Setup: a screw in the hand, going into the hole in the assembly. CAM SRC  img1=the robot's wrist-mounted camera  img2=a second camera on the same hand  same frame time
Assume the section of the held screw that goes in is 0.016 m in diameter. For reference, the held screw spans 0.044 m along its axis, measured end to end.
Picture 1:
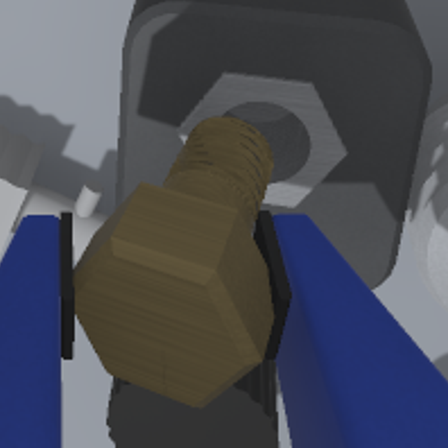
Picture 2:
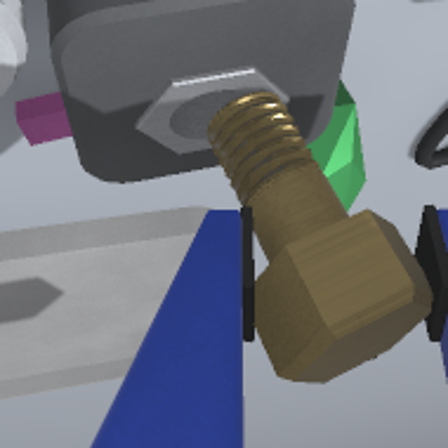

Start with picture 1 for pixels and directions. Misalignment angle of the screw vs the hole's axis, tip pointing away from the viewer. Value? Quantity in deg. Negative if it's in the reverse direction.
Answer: -0.6
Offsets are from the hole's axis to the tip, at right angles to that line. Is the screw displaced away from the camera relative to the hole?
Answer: Yes
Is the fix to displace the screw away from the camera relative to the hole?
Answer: No
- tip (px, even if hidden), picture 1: (230, 152)
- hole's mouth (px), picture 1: (260, 143)
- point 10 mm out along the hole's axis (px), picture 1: (261, 176)
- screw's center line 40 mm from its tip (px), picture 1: (162, 310)
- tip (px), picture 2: (243, 116)
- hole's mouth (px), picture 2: (214, 115)
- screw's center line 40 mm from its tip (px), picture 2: (352, 319)
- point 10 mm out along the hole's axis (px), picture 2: (225, 163)
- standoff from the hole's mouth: 2.0 mm
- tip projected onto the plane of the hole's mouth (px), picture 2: (240, 107)
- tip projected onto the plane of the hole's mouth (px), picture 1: (230, 145)
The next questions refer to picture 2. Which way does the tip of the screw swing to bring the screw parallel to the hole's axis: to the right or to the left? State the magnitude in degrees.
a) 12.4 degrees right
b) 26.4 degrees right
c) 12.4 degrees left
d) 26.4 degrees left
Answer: a
